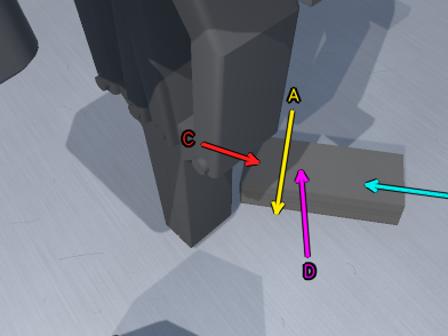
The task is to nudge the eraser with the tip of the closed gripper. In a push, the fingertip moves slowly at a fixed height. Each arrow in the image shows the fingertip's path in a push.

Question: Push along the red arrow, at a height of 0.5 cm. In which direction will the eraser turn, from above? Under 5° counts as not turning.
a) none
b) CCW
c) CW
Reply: a
